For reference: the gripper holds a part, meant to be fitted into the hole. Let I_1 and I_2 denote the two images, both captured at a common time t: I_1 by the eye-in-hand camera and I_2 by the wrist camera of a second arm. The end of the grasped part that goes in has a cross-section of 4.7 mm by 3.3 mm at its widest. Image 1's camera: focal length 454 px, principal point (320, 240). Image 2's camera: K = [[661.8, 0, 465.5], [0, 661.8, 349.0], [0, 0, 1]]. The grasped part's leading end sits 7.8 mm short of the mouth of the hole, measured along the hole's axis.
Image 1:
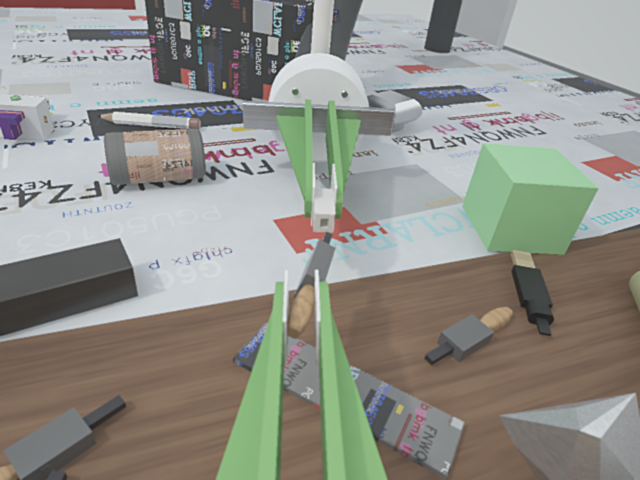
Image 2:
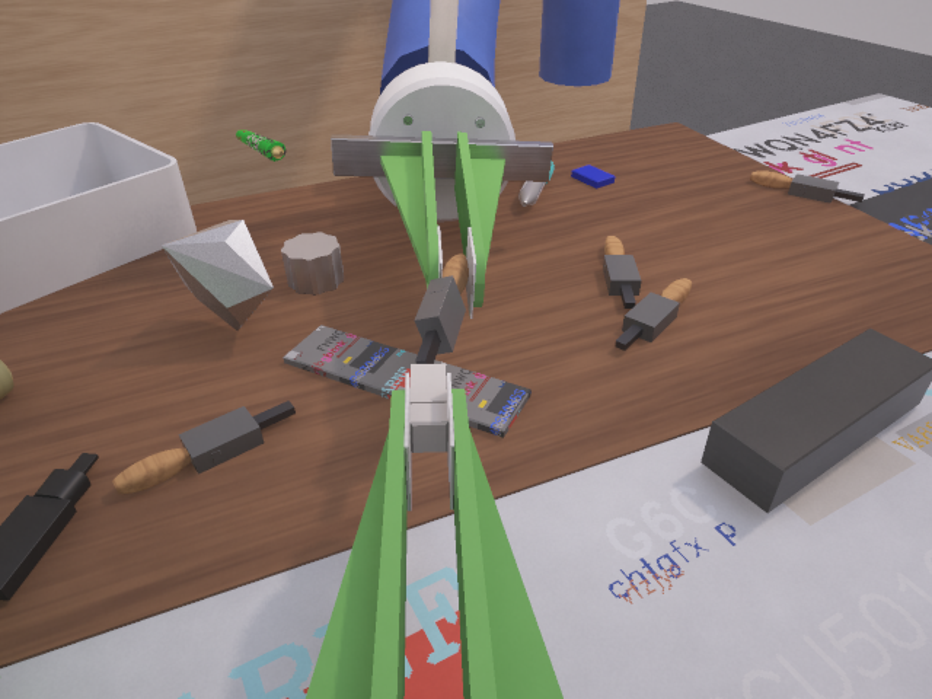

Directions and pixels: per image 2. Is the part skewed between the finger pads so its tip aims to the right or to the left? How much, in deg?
left, 13.7 degrees
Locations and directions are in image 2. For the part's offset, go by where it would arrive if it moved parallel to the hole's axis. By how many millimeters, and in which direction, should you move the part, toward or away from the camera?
2.1 mm toward the camera
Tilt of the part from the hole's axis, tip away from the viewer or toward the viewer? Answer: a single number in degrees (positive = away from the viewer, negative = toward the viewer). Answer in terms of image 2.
+0.9
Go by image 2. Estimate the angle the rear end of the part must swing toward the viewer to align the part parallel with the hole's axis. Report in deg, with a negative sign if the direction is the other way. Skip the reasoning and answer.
-0.9
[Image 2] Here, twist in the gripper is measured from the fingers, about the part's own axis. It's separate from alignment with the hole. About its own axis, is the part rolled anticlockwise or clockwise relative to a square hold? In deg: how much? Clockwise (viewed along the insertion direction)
clockwise, 21.7 degrees
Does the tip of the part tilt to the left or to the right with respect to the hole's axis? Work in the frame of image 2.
left
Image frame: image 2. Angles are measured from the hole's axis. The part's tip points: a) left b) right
a
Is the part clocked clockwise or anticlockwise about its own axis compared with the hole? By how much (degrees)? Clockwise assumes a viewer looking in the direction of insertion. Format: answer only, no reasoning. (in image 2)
clockwise, 19.3 degrees
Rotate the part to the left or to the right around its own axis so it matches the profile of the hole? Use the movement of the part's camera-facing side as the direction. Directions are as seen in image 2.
right
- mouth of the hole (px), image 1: (324, 223)
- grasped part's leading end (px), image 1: (327, 236)
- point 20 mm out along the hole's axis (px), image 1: (325, 248)
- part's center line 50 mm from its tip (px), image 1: (301, 309)
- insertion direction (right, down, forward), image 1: [-0.02, -0.58, 0.81]
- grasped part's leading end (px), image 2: (423, 366)
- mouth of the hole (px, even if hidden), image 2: (428, 378)
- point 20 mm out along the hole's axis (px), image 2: (427, 336)
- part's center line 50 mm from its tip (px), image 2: (454, 277)
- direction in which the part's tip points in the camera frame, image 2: [-0.17, 0.61, -0.78]
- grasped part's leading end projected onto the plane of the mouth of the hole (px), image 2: (423, 383)
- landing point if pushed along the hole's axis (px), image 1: (327, 226)
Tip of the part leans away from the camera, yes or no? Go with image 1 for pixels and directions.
Yes
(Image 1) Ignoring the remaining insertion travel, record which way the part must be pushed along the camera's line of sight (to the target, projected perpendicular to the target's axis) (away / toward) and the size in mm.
Toward, 2.2 mm
